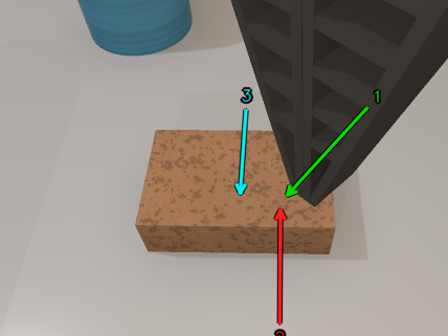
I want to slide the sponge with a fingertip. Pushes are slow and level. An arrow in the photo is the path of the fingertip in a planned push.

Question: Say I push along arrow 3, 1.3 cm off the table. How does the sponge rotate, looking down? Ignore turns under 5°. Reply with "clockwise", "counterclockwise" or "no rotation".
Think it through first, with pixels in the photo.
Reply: The push goes from [245, 110] to [240, 193].
In the photo, it goes mostly down.
The center of mass is at [240, 190].
The push's line passes through the center of mass.
Pushing down, through the center of mass, slides it with almost no turn.
Answer: no rotation
